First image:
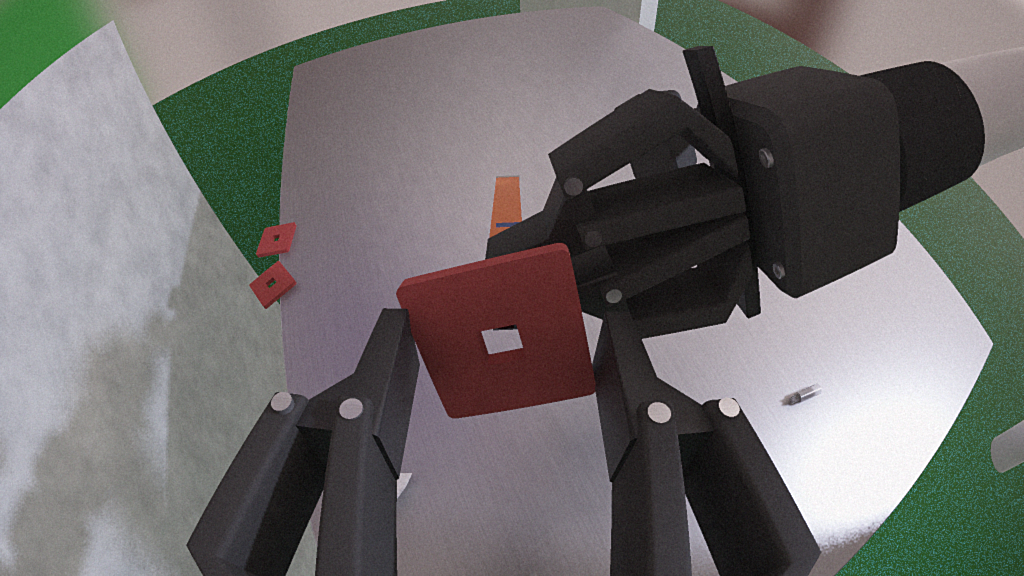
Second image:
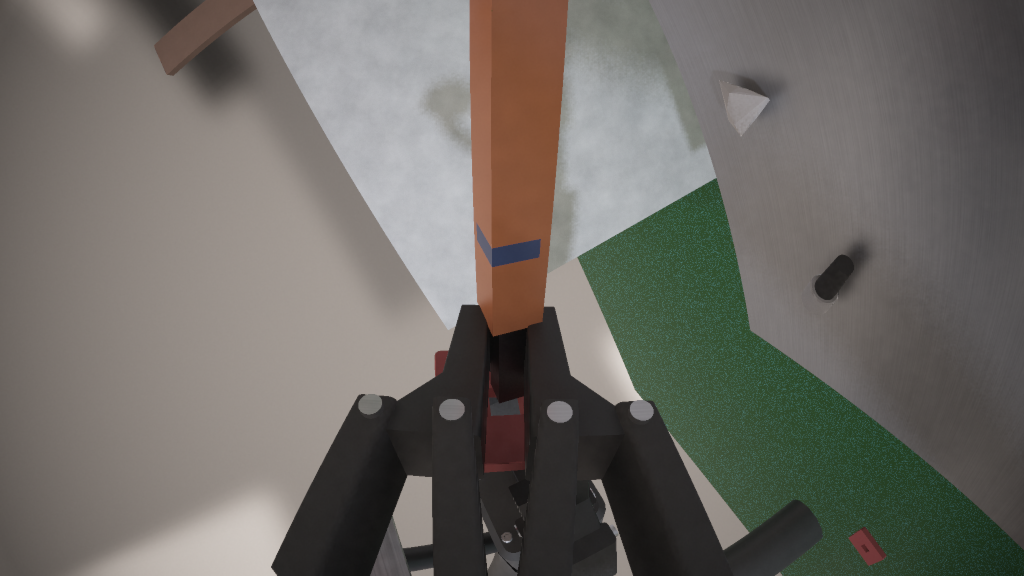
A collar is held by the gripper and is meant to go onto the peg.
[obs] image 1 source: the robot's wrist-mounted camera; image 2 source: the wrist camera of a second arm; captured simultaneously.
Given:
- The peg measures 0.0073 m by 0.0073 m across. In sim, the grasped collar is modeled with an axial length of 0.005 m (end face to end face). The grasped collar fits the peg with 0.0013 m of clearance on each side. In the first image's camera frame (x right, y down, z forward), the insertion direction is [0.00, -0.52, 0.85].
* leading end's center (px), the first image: [502, 334]
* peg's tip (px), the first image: [505, 322]
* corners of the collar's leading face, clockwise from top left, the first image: [399, 279], [566, 240], [594, 381], [452, 407]
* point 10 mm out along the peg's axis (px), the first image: [505, 346]
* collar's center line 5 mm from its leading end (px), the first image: [501, 345]
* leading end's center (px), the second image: [505, 401]
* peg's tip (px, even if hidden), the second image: [507, 392]
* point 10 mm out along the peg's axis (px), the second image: [506, 411]
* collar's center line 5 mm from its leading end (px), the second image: [503, 410]
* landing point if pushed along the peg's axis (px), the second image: [506, 390]
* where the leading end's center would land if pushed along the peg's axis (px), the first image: [502, 322]

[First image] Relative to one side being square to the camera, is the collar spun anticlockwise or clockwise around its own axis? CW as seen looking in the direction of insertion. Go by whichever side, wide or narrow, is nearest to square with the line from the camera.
anticlockwise

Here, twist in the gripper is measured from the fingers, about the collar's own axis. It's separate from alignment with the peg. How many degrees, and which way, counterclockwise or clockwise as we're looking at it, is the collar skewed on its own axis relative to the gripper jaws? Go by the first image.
15.5 degrees counterclockwise

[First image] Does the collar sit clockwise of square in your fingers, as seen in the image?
No

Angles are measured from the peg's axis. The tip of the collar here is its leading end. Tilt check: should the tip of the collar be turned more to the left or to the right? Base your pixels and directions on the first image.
left

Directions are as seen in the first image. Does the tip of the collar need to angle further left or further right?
Further left

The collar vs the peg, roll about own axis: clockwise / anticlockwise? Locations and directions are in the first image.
anticlockwise

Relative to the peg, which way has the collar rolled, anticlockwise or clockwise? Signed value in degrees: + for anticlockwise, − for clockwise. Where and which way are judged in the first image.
12.1

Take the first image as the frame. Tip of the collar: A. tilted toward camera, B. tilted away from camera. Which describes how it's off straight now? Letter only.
B

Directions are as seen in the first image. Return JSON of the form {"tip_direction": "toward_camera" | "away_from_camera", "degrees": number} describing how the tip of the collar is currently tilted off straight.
{"tip_direction": "away_from_camera", "degrees": 6.4}

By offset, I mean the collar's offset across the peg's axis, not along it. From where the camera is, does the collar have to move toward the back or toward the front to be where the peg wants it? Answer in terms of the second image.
front

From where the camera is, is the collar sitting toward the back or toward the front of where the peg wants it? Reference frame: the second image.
back

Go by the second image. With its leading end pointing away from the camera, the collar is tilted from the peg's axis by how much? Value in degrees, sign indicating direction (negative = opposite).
0.7

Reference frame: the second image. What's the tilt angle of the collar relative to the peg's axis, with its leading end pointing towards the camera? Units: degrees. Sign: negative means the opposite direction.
-0.7
